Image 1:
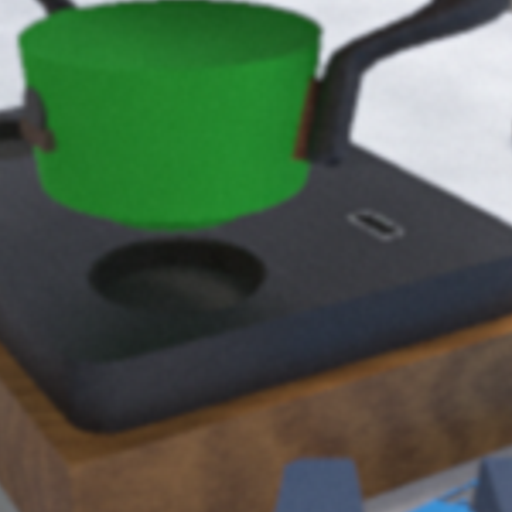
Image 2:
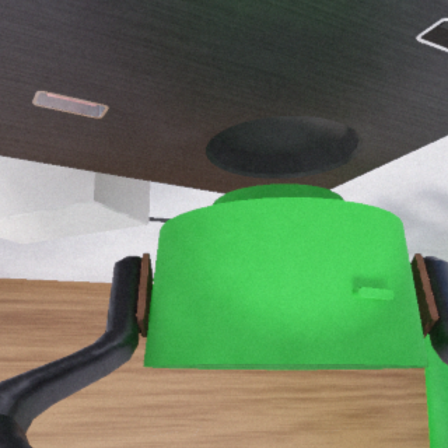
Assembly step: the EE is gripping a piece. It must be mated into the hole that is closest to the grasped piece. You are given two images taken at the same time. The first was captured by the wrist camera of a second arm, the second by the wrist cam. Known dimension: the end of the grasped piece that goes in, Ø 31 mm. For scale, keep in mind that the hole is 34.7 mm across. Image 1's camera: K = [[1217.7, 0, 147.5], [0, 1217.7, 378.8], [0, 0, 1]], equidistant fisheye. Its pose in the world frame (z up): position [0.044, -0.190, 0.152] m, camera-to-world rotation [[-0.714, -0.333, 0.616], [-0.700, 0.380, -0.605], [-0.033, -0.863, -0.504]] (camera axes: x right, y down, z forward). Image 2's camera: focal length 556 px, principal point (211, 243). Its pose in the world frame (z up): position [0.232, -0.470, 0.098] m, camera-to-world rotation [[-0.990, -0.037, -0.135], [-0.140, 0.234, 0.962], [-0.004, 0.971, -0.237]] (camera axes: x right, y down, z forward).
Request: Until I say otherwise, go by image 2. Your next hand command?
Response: Shift the piece 1.6 mm to the right and 2.5 mm further from the camera. Then push it straight in.
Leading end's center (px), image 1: (174, 202)
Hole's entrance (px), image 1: (177, 272)
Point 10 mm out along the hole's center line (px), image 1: (176, 227)
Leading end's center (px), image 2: (277, 206)
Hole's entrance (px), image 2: (282, 151)
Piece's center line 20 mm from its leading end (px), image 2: (279, 294)
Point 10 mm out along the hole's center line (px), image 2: (284, 191)
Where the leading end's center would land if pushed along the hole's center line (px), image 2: (276, 147)
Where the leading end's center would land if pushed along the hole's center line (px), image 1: (176, 266)
